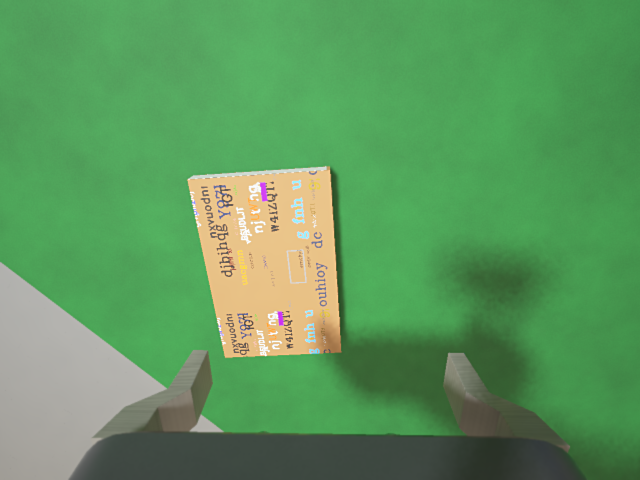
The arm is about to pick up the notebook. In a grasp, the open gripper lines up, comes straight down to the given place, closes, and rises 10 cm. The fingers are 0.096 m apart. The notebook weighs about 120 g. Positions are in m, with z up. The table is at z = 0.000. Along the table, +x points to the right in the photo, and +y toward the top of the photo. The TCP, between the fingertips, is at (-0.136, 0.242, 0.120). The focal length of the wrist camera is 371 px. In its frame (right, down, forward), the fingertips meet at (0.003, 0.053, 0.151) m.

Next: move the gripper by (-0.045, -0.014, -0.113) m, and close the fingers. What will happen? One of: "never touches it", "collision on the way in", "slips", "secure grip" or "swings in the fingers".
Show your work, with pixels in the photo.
Open fingertips: (196, 269) and (331, 270)
Their height above the table: 0.007 m
Way in: a finger hits the notebook at (337, 284).
Answer: collision on the way in

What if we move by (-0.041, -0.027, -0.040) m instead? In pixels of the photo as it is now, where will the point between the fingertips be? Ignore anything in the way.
(250, 354)

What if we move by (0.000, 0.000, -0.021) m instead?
(326, 335)

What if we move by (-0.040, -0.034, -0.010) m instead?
(242, 409)

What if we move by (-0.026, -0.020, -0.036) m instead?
(277, 349)

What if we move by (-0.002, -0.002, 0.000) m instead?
(322, 373)

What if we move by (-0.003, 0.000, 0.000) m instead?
(320, 368)

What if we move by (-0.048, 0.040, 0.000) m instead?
(199, 281)

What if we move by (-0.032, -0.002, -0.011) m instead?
(254, 354)
